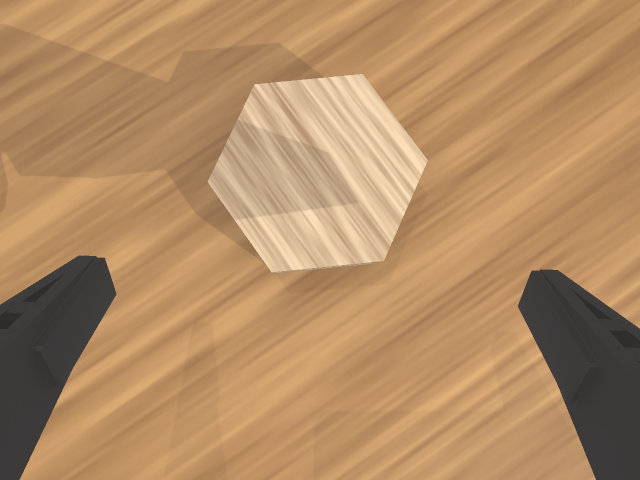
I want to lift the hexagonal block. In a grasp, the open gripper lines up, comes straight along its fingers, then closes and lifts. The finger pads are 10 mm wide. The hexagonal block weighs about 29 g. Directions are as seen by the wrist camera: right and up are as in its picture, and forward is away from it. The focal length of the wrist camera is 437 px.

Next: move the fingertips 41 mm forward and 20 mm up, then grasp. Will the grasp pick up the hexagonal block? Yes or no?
Yes
